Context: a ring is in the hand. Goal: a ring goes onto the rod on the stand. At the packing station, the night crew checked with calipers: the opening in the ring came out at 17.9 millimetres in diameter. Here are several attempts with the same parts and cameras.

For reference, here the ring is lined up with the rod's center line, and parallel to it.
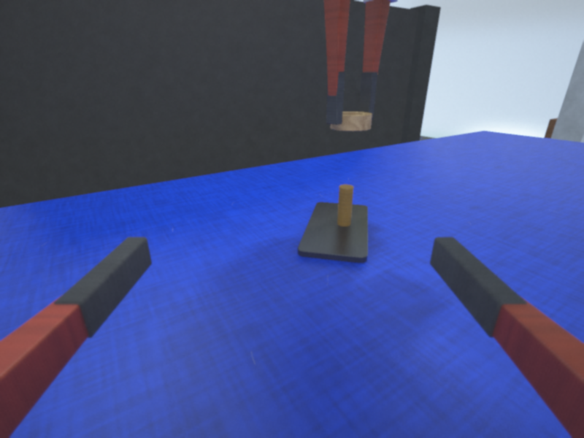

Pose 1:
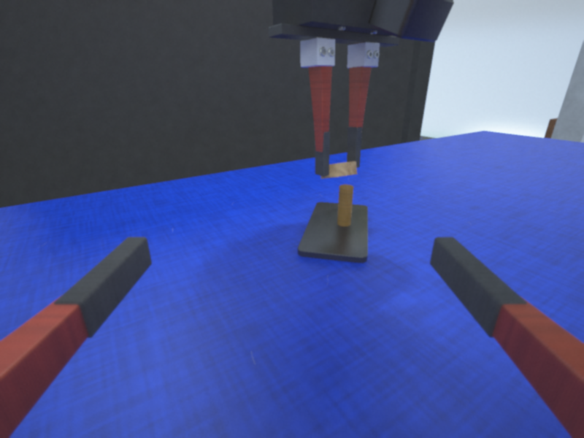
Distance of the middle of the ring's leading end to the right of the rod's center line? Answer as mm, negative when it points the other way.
-6.9
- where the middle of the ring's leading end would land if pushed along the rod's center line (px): (338, 184)

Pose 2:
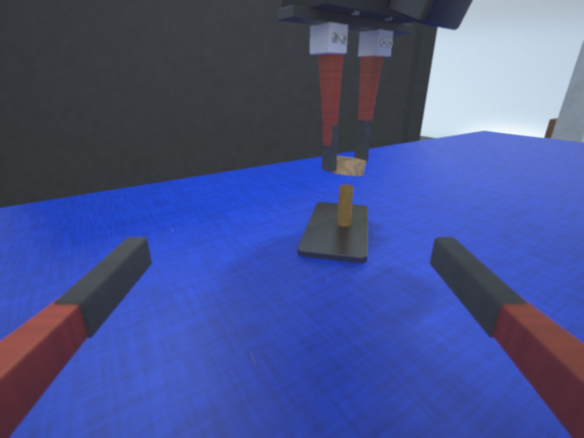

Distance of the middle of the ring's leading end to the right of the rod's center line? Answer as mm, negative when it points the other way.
-2.3
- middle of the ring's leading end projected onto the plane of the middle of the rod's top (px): (343, 187)

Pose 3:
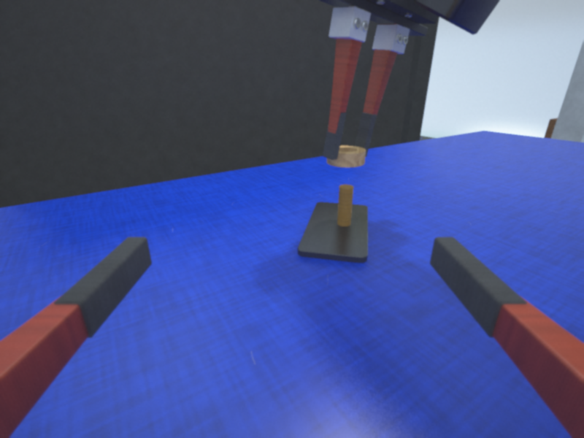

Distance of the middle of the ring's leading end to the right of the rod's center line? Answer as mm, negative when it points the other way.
-2.1
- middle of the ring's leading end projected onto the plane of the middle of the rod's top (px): (343, 185)

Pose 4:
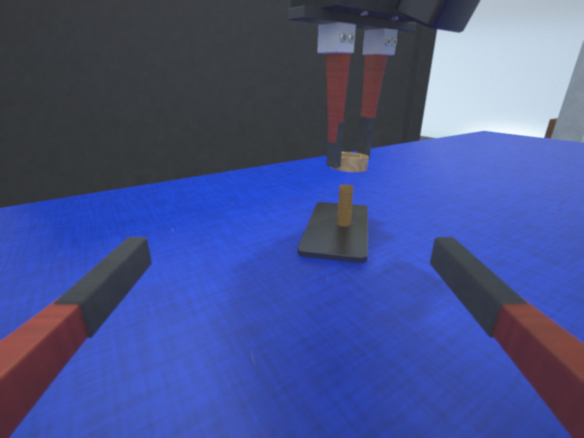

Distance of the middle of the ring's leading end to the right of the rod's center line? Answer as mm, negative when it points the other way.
0.4
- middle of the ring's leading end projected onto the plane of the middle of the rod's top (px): (347, 184)
